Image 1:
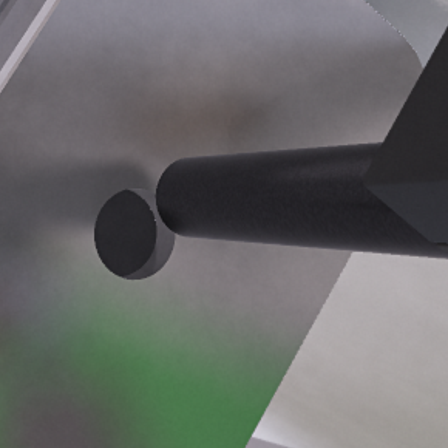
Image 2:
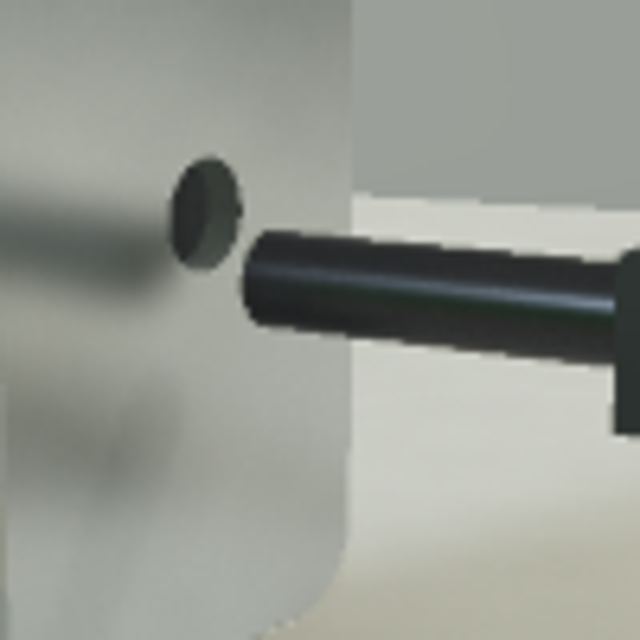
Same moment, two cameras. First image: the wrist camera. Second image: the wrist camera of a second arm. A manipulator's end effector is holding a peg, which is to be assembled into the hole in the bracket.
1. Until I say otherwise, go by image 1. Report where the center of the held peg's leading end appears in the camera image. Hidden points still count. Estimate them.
[191, 197]
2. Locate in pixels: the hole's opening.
[135, 234]
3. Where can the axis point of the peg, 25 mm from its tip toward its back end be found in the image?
[342, 197]
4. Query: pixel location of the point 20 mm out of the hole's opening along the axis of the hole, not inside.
[235, 242]
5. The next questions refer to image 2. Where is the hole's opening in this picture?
[205, 215]
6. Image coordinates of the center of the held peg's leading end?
[269, 278]
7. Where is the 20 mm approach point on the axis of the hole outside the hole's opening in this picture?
[371, 235]
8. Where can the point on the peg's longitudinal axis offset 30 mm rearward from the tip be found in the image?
[539, 307]
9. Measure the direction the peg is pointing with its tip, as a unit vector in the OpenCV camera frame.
[-0.79, -0.05, 0.61]
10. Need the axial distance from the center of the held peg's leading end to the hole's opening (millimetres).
7.8 mm
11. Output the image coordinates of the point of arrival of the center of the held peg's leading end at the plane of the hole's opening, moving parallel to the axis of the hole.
[207, 269]
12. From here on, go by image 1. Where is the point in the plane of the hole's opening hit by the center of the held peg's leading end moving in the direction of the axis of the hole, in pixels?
[155, 196]
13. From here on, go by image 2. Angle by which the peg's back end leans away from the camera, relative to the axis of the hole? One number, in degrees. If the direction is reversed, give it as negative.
2
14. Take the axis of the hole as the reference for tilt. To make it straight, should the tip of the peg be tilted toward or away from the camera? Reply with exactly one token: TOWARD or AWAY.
AWAY
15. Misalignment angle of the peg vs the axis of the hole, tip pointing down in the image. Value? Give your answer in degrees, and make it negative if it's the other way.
1
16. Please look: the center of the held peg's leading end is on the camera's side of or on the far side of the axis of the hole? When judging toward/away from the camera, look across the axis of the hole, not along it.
far side
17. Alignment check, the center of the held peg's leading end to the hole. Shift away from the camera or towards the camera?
towards
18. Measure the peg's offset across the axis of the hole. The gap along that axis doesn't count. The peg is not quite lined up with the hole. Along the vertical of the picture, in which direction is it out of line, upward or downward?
Downward
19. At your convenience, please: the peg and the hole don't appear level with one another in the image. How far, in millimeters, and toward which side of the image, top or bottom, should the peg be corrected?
Toward the top, 5.4 mm
